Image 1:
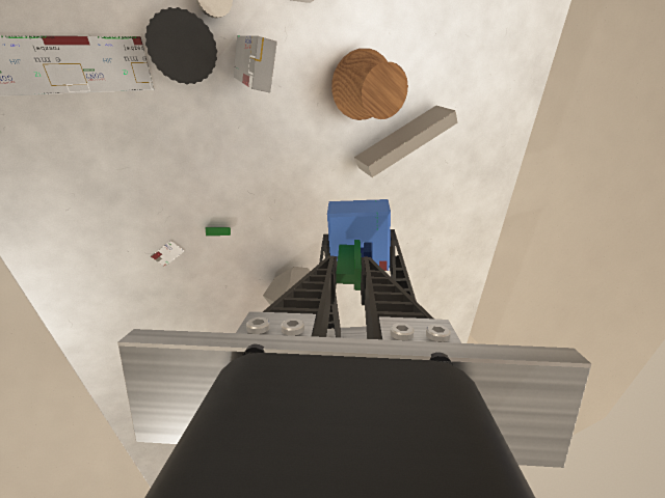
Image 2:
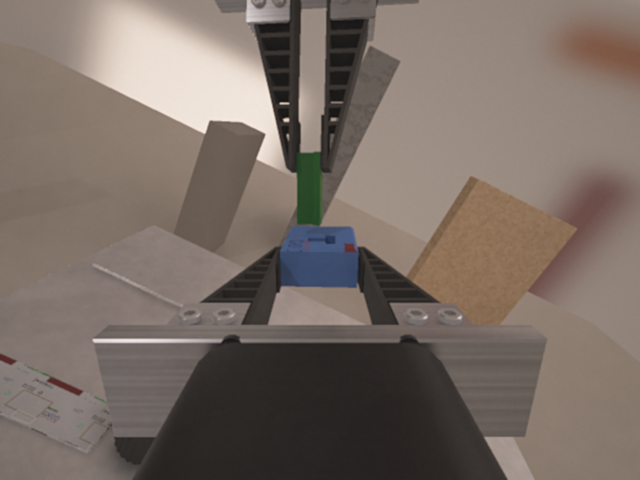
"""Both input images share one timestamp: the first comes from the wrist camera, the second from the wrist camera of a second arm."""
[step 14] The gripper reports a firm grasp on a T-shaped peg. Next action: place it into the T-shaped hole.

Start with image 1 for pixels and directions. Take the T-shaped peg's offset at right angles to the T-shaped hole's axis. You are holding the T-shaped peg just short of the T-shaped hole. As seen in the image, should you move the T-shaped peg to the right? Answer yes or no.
Yes
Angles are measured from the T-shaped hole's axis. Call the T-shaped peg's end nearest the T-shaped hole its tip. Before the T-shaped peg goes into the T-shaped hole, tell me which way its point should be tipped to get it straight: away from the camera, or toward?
Toward
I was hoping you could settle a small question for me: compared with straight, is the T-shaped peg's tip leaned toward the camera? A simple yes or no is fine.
No
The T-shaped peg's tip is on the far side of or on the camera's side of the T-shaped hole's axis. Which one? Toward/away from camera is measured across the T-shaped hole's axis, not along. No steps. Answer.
Camera's side
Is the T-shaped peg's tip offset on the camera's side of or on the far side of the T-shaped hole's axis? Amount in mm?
Camera's side, 5.3 mm
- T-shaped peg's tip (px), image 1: [349, 249]
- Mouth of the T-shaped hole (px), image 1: [360, 252]
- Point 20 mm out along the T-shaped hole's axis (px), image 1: [361, 276]
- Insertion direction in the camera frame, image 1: [0.05, -0.52, 0.85]
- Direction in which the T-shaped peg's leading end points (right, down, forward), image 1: [0.06, -0.41, 0.91]
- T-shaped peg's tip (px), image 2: [309, 223]
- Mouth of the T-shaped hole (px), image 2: [321, 239]
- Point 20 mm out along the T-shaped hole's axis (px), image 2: [321, 190]
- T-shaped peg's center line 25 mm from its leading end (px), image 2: [309, 163]
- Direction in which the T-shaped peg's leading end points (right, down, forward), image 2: [-0.01, 0.98, 0.19]
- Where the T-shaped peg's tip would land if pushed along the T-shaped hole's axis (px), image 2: [309, 235]
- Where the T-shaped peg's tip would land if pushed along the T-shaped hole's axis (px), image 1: [349, 243]
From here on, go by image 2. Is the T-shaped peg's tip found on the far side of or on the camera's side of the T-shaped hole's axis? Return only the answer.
Far side
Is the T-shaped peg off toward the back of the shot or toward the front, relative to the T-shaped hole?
Toward the back
